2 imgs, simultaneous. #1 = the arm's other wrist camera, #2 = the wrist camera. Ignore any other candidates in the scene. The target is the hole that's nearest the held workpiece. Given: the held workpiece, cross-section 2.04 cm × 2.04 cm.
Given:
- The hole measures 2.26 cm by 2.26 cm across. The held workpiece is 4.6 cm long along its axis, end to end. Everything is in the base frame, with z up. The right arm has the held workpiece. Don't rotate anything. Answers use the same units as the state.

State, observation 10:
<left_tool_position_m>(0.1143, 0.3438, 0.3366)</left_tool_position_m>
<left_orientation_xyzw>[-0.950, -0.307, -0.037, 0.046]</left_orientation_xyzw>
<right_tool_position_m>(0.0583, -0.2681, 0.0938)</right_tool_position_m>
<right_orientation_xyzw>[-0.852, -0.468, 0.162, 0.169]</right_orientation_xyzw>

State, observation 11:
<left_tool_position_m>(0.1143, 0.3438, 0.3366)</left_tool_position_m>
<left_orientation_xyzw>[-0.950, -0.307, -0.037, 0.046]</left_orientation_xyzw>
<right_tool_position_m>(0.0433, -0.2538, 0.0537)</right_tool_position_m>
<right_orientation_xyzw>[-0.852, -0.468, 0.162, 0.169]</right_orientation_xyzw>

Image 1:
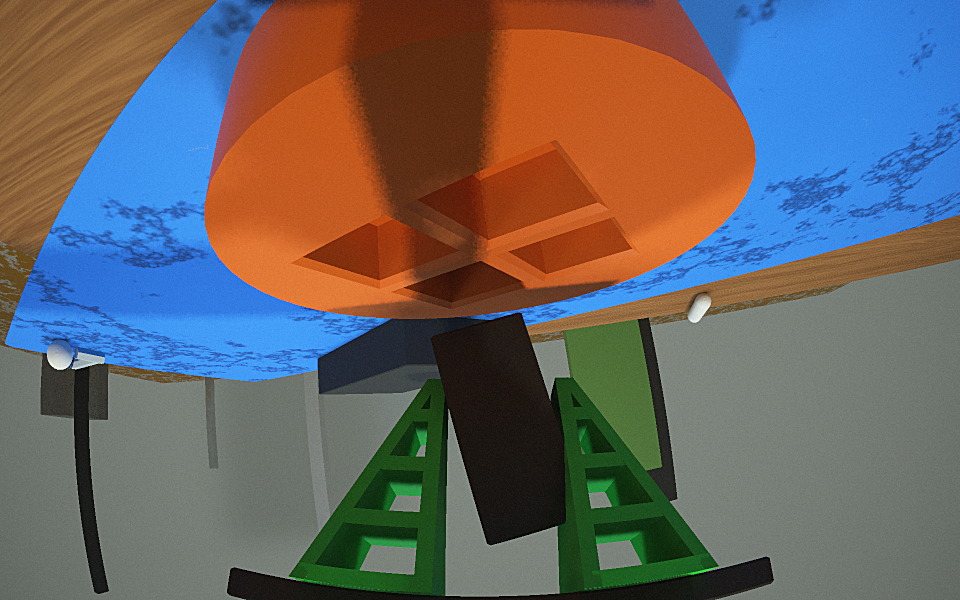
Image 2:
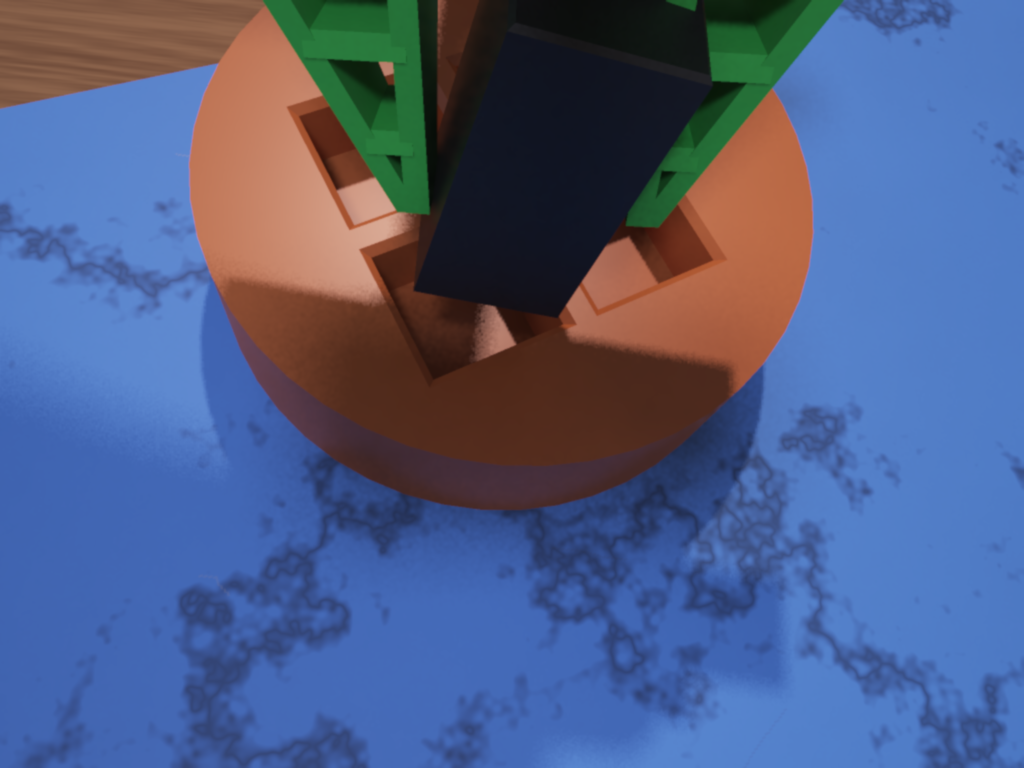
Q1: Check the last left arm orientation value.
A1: [-0.950, -0.307, -0.037, 0.046]
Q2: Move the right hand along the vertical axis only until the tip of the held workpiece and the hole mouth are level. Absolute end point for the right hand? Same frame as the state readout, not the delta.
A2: (0.0433, -0.2538, 0.0413)
